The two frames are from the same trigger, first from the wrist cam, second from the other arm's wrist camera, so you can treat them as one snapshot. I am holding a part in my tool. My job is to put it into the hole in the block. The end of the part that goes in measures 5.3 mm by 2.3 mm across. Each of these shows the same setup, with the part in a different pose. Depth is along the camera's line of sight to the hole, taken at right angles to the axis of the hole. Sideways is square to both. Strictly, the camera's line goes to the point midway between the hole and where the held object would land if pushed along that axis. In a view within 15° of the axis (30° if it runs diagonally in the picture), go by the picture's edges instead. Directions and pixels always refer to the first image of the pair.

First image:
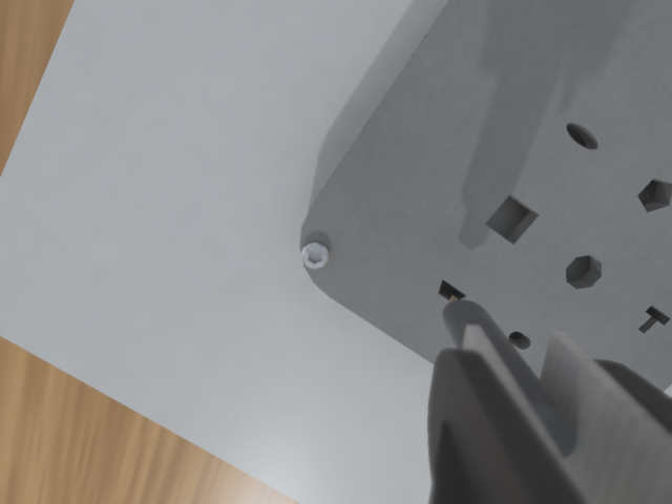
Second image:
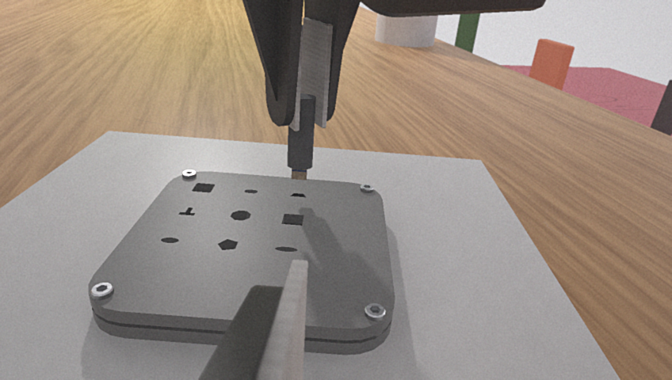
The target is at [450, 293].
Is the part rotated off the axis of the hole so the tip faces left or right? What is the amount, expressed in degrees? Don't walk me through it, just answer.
0°
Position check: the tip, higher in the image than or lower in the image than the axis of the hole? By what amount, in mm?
0.0 mm
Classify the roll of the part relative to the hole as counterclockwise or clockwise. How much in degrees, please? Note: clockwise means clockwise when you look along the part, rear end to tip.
0°
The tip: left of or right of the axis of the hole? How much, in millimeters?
left, 0.1 mm
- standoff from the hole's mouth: 6.6 mm

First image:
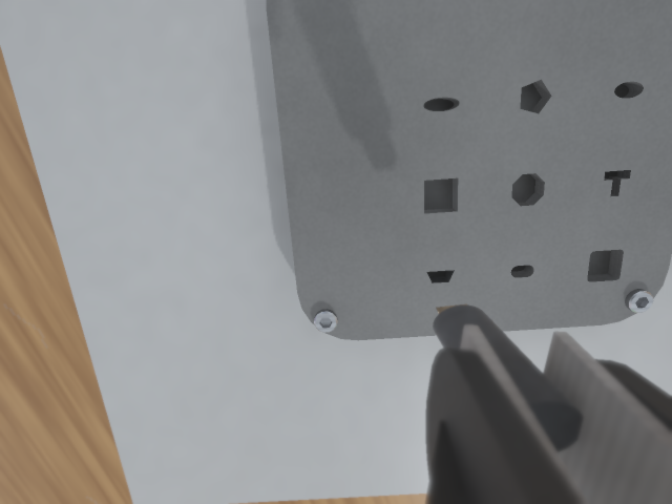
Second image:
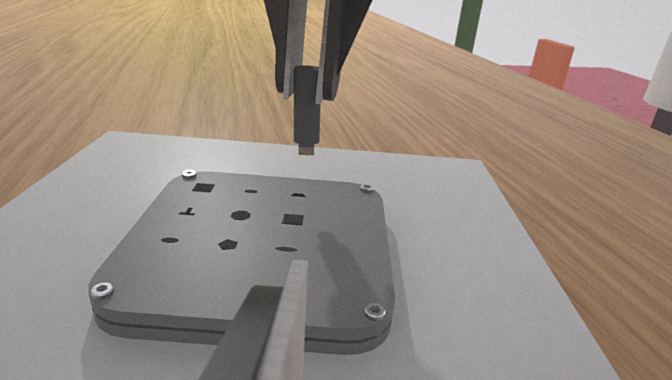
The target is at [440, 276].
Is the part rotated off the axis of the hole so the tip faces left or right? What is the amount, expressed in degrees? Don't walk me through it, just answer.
left, 1°
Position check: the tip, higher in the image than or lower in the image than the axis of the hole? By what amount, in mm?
lower, 0.3 mm
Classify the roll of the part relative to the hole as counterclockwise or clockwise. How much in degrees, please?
counterclockwise, 2°
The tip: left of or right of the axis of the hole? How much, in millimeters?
left, 2.1 mm
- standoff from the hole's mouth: 15.8 mm

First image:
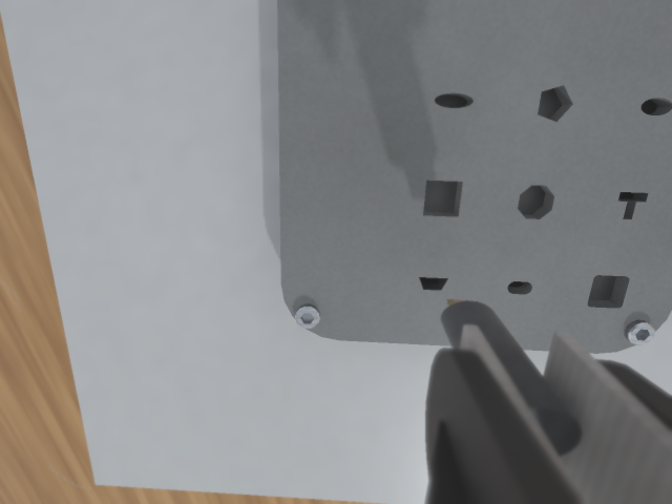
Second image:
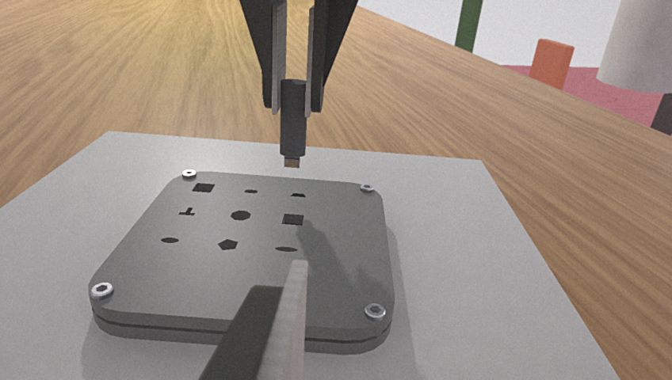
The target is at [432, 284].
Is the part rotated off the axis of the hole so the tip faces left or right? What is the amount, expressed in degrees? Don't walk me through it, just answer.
0°
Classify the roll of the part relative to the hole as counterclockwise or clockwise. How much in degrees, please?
clockwise, 2°
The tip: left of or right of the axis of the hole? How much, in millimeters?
right, 2.5 mm
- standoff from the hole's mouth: 11.3 mm

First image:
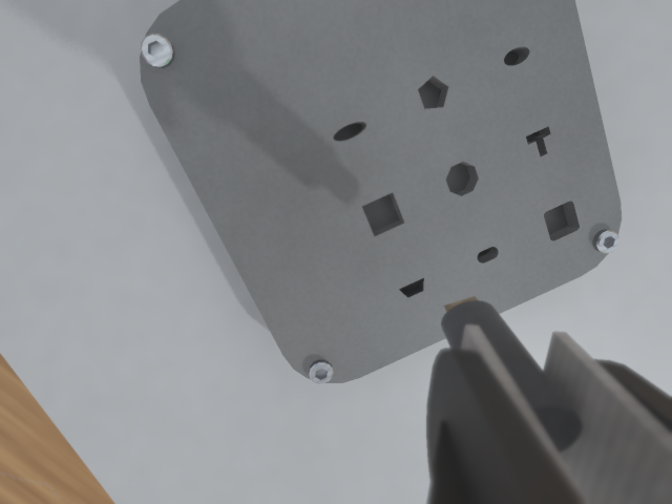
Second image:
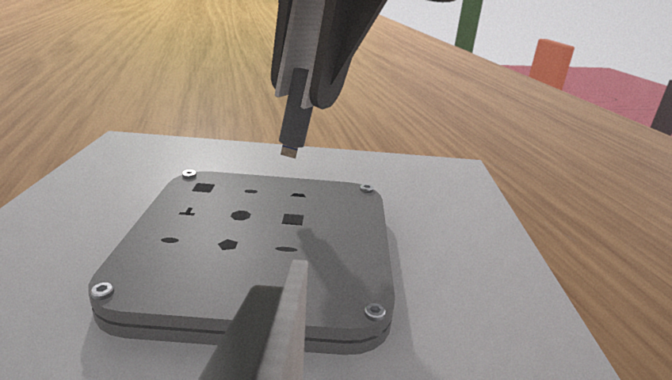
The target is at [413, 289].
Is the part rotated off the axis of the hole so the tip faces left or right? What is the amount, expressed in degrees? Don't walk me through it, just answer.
right, 9°
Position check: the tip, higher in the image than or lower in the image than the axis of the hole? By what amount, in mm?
higher, 1.9 mm
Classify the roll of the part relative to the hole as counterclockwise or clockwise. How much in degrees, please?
clockwise, 3°
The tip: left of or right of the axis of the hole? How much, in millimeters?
right, 3.3 mm
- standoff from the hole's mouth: 14.9 mm

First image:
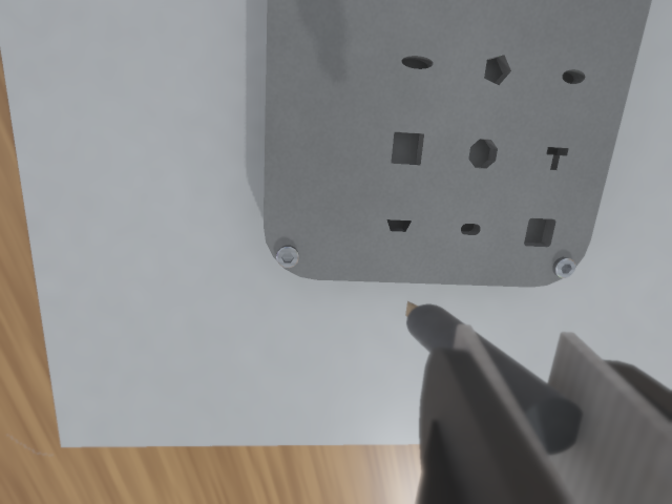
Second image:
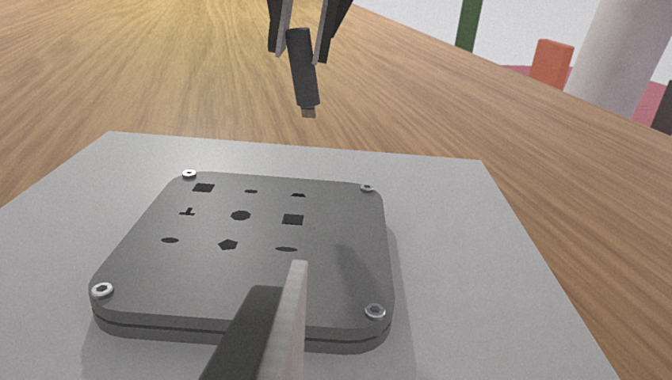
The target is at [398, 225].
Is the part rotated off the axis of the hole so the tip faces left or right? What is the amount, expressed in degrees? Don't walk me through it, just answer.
left, 11°
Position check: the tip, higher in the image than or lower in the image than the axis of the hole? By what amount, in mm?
lower, 8.8 mm
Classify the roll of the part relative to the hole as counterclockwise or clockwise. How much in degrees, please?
clockwise, 25°
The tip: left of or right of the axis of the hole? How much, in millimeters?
left, 2.9 mm
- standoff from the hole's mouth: 26.0 mm
